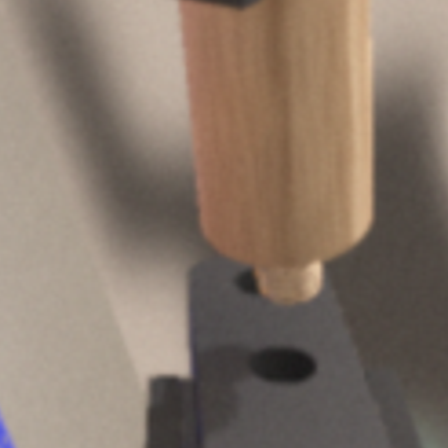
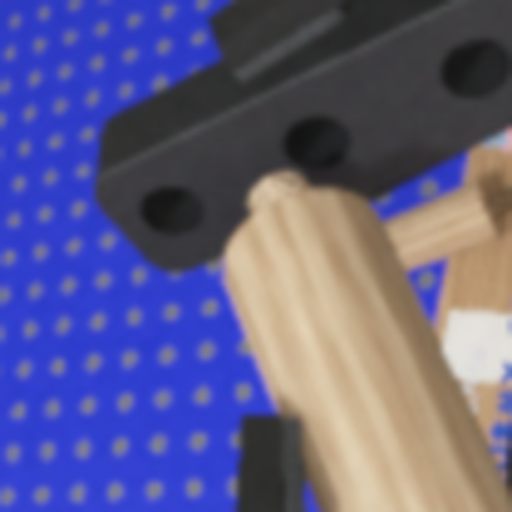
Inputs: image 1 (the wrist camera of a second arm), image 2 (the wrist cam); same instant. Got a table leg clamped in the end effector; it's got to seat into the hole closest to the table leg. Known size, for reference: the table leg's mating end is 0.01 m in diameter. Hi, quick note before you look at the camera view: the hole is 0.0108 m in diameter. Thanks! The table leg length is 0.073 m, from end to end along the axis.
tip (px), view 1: [289, 284]
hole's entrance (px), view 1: [282, 364]
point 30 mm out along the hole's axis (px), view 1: [291, 183]
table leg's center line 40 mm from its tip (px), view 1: [275, 45]
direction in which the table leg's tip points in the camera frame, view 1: [0.13, 0.73, 0.68]
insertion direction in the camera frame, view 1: [0.02, 0.86, 0.50]
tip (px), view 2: [278, 197]
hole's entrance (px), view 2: [316, 143]
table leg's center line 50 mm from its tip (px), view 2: [387, 443]
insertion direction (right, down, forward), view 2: [-0.02, -0.73, 0.68]
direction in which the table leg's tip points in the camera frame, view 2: [-0.27, -0.70, 0.66]
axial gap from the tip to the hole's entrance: 11 mm
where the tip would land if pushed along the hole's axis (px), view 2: [276, 154]
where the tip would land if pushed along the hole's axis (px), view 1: [286, 342]
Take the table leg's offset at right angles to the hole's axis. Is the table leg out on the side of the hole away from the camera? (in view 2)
Yes
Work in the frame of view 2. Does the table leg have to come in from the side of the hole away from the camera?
Yes
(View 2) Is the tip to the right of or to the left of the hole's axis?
left
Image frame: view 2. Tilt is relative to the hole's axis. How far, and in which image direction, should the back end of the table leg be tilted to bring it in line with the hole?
14° to the left
